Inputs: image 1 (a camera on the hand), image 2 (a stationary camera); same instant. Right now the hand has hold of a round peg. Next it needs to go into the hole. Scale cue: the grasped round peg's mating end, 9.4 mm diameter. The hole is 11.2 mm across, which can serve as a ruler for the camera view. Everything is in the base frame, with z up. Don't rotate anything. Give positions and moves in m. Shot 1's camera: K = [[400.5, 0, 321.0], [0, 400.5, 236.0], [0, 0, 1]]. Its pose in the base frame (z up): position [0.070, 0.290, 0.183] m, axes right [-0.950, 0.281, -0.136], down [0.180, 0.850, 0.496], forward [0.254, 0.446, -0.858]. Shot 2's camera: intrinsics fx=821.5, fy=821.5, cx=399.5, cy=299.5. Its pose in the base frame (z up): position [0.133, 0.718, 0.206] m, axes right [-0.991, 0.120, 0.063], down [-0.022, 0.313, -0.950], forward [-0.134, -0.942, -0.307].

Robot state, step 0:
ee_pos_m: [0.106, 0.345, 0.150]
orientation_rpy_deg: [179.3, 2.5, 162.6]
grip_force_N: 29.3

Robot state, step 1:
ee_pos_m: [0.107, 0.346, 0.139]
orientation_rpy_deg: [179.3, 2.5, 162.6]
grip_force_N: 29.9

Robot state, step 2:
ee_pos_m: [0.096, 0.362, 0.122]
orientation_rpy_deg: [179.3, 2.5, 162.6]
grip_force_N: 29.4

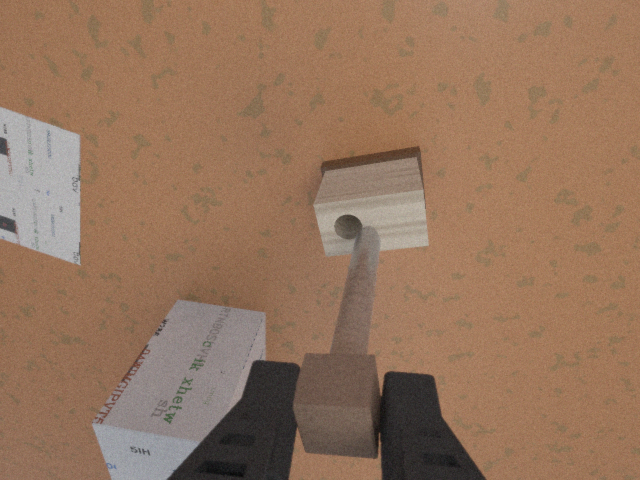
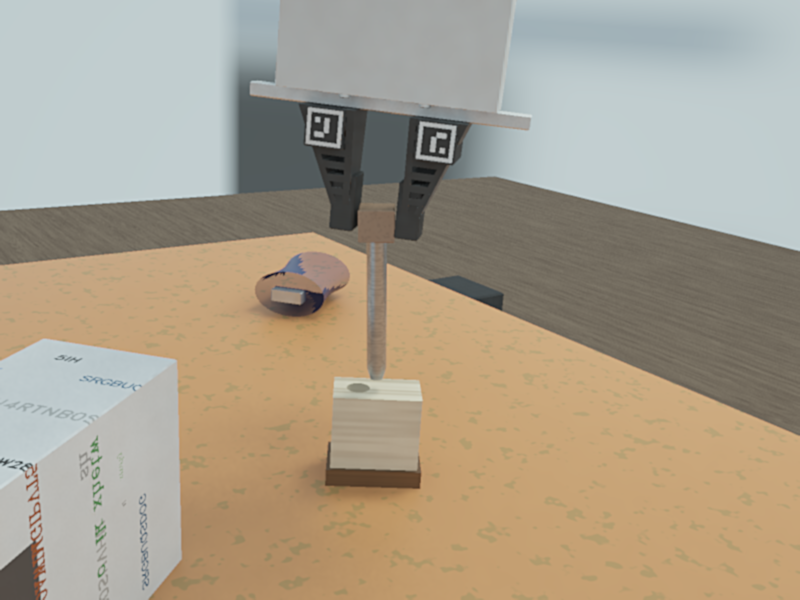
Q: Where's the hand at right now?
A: [0.096, 0.362, 0.122]
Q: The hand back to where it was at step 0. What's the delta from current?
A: [0.010, -0.017, 0.028]
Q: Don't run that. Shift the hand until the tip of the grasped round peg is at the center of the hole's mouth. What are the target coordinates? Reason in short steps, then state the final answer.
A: Now at [0.096, 0.362, 0.122]
Move by [0.008, -0.001, -0.006]
x: 0.096 + 0.008 = 0.104
y: 0.362 - 0.001 = 0.361
z: 0.122 - 0.006 = 0.116
Answer: [0.104, 0.361, 0.116]
